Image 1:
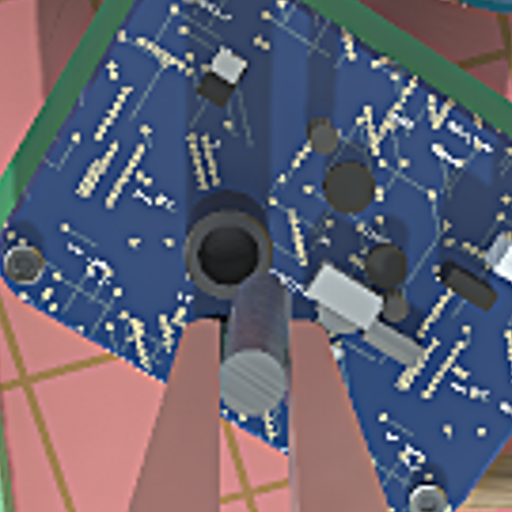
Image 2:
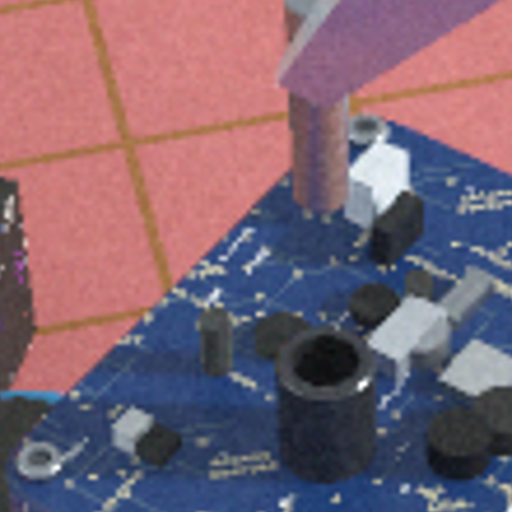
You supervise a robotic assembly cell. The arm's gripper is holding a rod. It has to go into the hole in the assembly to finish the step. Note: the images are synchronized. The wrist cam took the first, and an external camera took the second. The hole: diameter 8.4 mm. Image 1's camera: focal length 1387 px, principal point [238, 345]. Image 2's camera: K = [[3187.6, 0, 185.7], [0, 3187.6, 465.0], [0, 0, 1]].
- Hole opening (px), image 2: [325, 360]
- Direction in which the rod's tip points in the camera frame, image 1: [0.05, -0.28, 0.96]
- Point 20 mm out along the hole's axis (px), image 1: [230, 292]
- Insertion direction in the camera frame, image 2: [0.05, 0.65, 0.76]
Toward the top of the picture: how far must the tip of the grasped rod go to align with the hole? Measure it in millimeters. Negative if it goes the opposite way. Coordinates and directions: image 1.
-0.2
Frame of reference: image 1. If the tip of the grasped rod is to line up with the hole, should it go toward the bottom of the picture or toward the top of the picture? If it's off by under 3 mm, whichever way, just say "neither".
neither
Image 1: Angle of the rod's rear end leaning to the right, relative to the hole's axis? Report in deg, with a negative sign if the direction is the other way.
-4
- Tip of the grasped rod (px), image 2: [321, 191]
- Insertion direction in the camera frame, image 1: [-0.02, -0.28, 0.96]
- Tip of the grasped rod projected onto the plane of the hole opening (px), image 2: [325, 338]
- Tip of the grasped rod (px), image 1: [262, 300]
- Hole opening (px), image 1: [228, 255]
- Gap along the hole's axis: 24.7 mm
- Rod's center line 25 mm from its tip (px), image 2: [316, 36]
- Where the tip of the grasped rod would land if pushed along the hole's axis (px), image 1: [256, 254]
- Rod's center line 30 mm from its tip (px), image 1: [252, 379]
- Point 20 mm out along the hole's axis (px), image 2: [322, 243]
